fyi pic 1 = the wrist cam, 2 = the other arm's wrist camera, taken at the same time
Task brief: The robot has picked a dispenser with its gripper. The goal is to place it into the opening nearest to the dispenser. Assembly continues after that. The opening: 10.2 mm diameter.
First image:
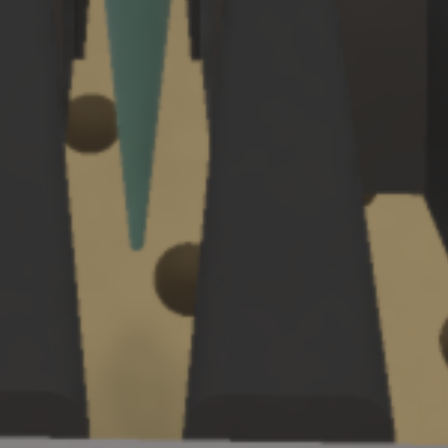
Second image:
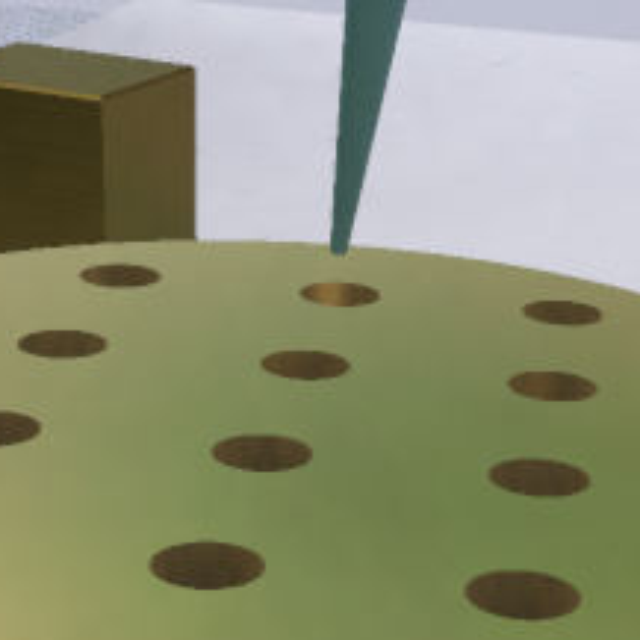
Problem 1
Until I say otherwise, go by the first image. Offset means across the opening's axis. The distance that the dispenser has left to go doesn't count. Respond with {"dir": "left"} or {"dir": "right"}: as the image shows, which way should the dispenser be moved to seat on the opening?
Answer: {"dir": "right"}
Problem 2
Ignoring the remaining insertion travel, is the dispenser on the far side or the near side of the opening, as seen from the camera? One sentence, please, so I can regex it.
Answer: It is on the near side.
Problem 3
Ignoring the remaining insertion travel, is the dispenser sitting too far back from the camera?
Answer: No.
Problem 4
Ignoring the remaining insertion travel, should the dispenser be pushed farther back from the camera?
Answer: Yes.
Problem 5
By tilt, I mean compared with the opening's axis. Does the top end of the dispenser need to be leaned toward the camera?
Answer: Yes
